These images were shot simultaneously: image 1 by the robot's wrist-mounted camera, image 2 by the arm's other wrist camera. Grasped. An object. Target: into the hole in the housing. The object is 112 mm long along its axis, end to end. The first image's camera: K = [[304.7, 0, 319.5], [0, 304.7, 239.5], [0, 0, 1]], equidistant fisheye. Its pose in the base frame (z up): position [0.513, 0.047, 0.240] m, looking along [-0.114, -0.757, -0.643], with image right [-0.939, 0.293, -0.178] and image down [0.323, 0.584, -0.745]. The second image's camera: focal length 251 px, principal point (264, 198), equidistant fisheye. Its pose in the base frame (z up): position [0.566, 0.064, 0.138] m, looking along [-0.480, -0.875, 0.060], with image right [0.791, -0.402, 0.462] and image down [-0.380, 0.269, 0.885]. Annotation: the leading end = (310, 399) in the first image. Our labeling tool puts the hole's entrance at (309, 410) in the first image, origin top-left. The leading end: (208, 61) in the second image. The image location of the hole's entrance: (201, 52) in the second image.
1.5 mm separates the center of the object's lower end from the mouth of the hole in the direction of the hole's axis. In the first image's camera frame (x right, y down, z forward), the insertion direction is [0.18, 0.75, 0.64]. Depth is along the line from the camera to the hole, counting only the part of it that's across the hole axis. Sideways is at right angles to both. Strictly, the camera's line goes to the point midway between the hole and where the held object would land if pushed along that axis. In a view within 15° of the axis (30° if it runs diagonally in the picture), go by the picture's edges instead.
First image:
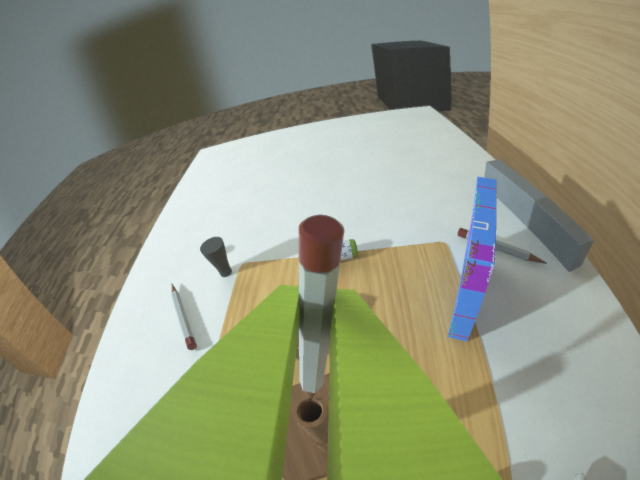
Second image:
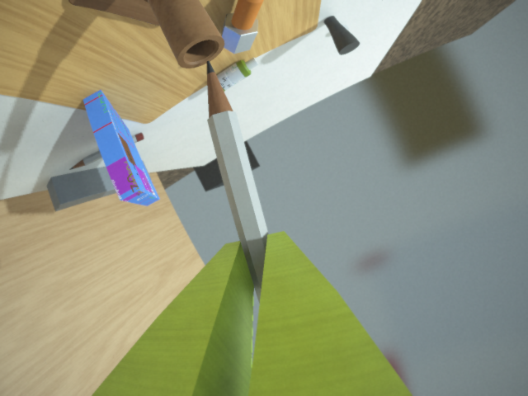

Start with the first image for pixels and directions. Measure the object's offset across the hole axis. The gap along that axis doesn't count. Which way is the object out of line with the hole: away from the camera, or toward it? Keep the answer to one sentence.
It is out of line away from the camera.
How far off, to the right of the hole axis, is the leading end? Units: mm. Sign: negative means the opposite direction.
3
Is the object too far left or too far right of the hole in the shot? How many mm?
Right, 3 mm
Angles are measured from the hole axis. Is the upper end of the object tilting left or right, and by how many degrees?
Right, 11 degrees
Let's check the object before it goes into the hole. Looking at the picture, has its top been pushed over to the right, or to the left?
Right
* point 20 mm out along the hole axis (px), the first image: (300, 398)
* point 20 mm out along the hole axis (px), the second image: (224, 95)
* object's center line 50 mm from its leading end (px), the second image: (240, 188)
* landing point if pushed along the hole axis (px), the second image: (206, 58)
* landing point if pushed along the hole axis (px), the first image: (310, 400)
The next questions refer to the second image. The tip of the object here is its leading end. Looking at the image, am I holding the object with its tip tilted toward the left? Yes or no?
No
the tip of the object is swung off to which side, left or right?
right
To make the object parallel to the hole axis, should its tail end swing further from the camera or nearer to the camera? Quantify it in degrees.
nearer, 3°
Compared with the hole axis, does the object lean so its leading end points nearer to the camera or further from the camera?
nearer
